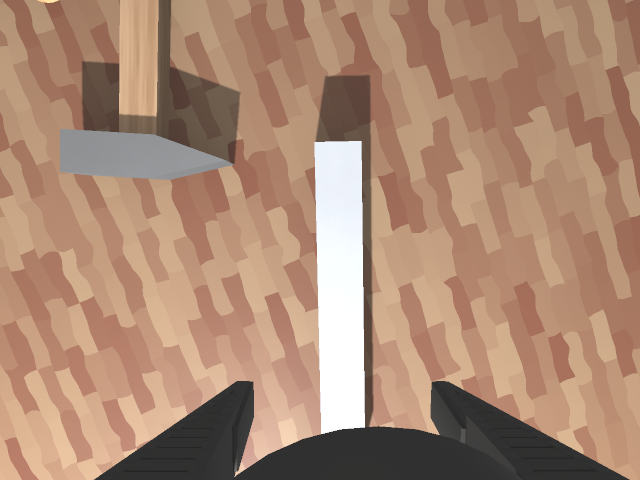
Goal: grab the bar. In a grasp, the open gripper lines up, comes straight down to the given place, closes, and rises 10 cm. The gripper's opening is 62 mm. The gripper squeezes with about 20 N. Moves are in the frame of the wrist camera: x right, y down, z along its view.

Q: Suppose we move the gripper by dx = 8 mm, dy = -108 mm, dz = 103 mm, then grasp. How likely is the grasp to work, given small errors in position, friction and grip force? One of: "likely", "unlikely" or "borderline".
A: likely
